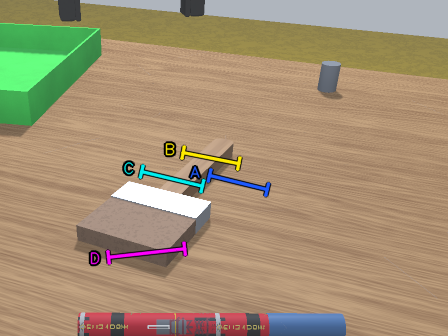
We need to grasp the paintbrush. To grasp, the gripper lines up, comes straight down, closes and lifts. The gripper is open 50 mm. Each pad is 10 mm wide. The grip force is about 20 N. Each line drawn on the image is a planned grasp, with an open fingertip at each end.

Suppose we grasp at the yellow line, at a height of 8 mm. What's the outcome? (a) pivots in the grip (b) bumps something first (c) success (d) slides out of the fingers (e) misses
c
